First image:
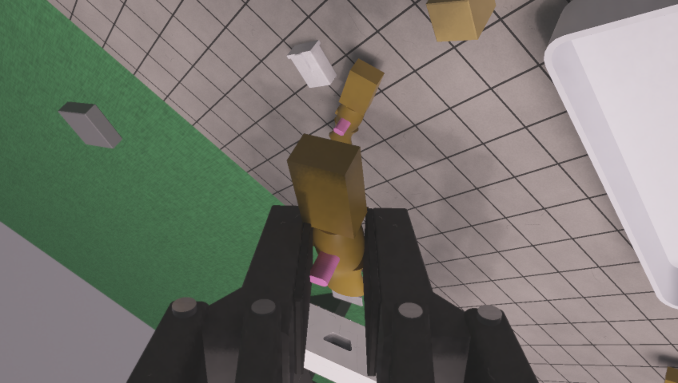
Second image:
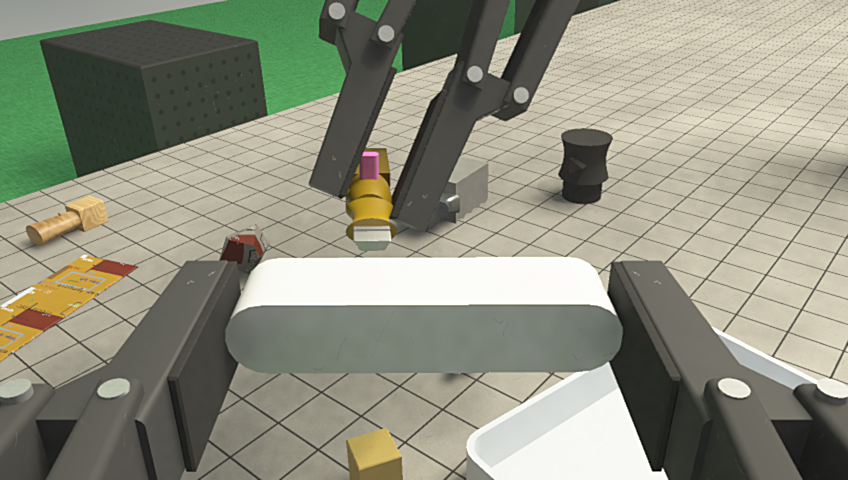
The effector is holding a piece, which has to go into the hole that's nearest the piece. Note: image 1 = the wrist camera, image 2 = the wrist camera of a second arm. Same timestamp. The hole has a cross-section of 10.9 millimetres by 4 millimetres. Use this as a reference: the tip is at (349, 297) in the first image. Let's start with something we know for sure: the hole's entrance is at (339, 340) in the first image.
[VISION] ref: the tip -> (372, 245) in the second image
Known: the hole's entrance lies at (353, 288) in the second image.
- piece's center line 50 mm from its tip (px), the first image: (331, 198)
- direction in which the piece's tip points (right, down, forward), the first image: [0.10, 0.63, 0.77]

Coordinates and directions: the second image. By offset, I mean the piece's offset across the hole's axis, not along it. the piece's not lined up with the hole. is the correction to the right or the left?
to the left

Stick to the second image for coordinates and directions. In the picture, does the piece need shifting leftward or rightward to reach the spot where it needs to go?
It needs shifting leftward.
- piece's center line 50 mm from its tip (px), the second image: (367, 176)
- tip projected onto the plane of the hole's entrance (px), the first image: (349, 334)
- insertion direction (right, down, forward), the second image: [0.01, 0.45, -0.90]

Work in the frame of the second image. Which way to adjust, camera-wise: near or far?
Near.
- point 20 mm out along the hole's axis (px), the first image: (337, 316)
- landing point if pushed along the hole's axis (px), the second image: (365, 302)
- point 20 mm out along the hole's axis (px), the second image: (360, 248)

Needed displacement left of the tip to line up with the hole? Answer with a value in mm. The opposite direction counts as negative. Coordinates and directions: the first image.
3.9

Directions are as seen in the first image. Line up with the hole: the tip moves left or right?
left

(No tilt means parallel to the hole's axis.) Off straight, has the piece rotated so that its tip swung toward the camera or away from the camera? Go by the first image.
Toward the camera

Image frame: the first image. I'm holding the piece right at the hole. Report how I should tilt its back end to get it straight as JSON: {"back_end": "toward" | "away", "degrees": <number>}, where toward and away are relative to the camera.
{"back_end": "toward", "degrees": 2}
